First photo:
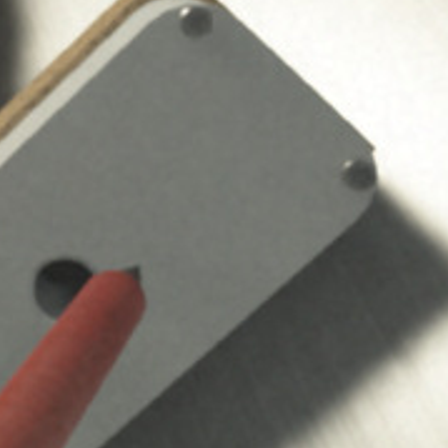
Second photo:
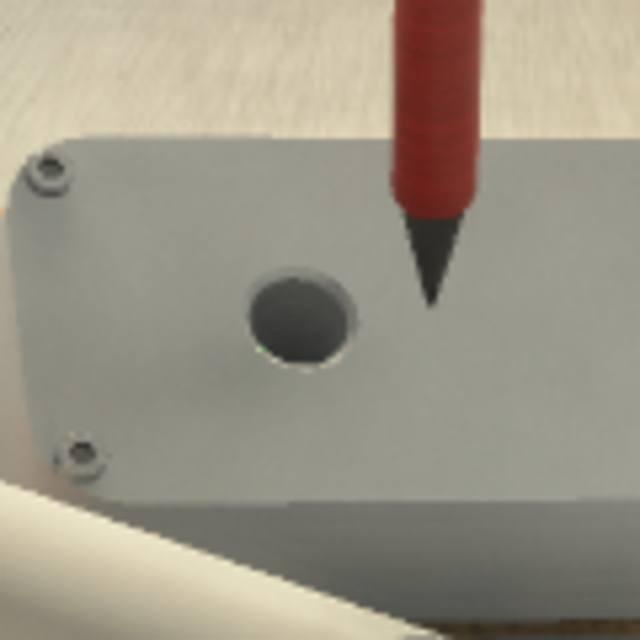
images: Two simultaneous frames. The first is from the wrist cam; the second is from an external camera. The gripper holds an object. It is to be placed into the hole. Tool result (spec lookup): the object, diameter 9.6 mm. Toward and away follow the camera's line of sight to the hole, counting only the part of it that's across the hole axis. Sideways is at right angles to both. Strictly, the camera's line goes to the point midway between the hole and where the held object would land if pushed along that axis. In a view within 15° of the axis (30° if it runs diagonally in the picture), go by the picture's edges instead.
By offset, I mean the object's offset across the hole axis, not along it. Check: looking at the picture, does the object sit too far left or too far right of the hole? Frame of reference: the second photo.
Too far right

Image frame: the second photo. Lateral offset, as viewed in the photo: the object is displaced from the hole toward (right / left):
Right

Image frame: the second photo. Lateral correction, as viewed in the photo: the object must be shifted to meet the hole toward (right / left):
Left

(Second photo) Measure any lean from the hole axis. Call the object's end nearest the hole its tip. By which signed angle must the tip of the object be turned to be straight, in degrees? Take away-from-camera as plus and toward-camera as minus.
+3°

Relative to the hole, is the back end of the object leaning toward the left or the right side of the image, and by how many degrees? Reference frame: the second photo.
Toward the left side, 14 degrees

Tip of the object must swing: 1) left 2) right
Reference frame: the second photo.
1

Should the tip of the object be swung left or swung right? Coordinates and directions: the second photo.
It should be swung left.
